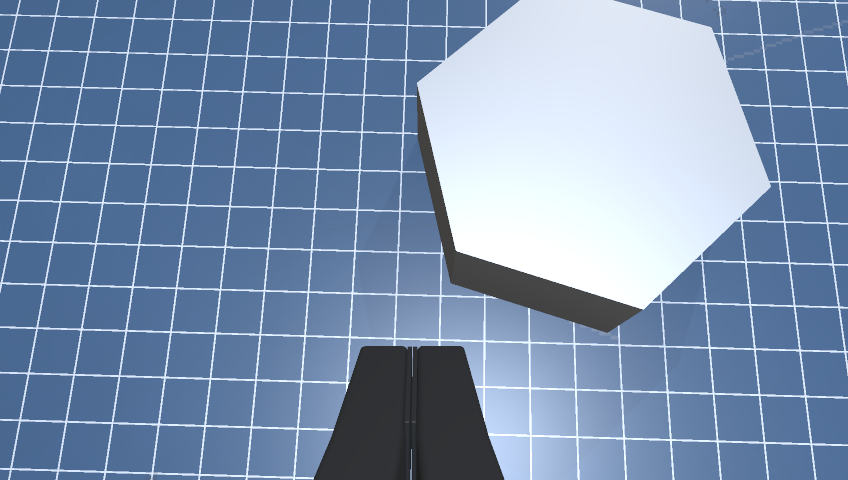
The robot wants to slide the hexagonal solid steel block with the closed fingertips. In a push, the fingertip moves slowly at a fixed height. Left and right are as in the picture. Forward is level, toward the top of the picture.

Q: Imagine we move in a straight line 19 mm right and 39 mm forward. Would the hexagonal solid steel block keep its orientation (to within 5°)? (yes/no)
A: no
